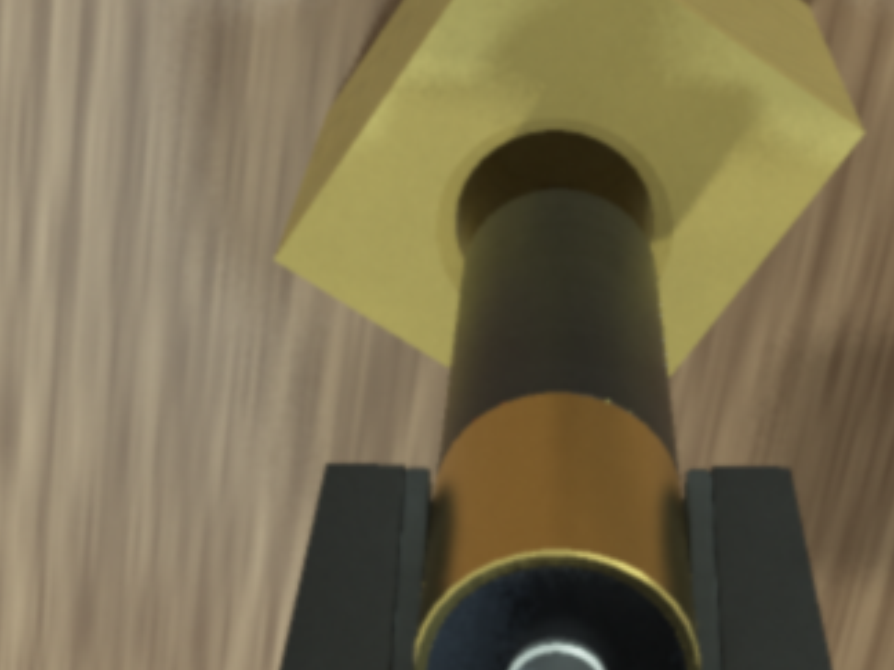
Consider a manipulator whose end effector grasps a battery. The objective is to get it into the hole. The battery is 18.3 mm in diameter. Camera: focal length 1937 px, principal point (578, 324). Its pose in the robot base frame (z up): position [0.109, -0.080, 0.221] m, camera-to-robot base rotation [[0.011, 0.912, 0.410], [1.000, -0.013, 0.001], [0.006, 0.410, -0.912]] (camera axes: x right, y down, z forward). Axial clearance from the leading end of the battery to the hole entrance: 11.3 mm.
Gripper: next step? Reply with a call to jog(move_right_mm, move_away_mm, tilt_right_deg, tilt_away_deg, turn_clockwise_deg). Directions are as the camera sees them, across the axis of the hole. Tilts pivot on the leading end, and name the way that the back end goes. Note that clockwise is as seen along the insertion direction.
jog(-0.5, -0.4, 0, 0, 0)

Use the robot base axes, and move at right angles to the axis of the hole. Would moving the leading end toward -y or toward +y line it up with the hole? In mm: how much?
0.5 mm -y

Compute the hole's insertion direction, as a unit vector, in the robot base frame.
[0.00, 0.00, -1.00]

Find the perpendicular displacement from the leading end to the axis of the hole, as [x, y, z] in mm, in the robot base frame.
[-0.4, -0.5, 0.0]

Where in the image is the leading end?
(559, 279)

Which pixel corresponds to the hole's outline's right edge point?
(654, 232)

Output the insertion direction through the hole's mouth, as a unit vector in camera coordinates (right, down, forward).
[-0.01, -0.41, 0.91]

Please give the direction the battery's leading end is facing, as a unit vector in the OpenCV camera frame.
[-0.01, -0.41, 0.91]

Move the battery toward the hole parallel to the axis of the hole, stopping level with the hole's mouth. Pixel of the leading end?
(559, 235)

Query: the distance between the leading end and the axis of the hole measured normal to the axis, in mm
0.7
